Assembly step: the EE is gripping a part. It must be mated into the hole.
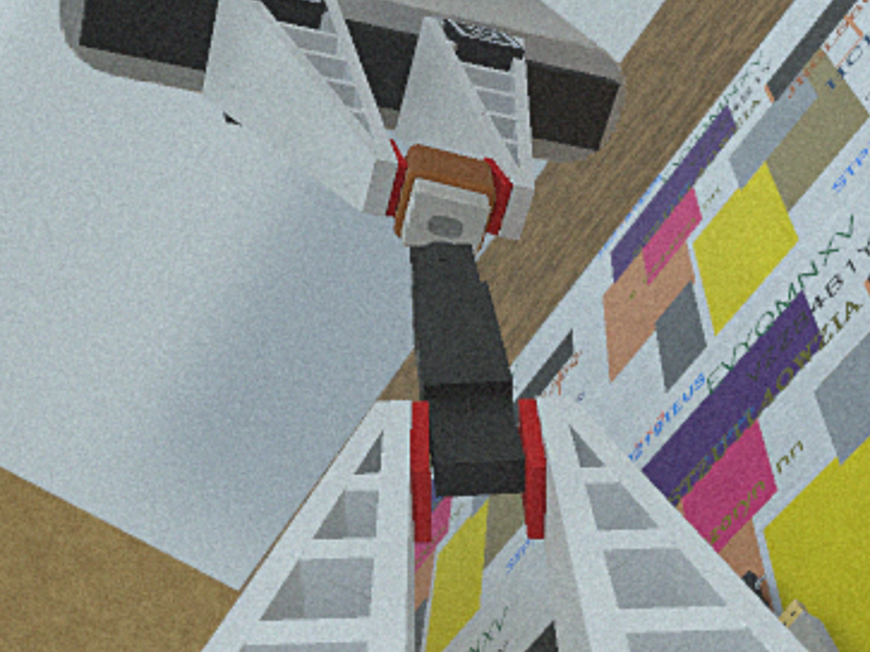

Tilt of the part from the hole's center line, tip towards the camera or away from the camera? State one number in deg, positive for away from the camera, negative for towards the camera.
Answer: 0

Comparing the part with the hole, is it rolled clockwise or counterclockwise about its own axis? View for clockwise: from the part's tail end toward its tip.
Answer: Counterclockwise

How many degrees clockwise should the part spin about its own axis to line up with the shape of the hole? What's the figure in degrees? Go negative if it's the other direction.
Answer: 16

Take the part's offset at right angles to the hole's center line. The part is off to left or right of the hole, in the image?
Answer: Left

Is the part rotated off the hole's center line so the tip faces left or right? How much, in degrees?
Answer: Left, 2°

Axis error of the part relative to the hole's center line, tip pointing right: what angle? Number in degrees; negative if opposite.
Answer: -2

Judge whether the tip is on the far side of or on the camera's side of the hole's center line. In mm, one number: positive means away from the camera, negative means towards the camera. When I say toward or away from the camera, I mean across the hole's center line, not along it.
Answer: -1

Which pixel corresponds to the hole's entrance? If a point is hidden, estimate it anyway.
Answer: (445, 227)

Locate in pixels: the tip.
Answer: (438, 246)

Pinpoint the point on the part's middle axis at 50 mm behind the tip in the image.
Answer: (463, 381)

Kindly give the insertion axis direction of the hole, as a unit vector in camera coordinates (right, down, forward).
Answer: [-0.04, -0.45, 0.89]

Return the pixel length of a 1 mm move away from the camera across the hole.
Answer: 5.4

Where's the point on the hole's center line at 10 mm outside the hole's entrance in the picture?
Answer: (447, 247)

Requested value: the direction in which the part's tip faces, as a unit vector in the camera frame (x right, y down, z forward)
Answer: [-0.08, -0.45, 0.89]

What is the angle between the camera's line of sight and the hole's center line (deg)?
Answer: 20°

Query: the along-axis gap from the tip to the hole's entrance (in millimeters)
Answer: 11 mm

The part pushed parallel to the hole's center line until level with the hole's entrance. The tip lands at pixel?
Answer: (437, 224)
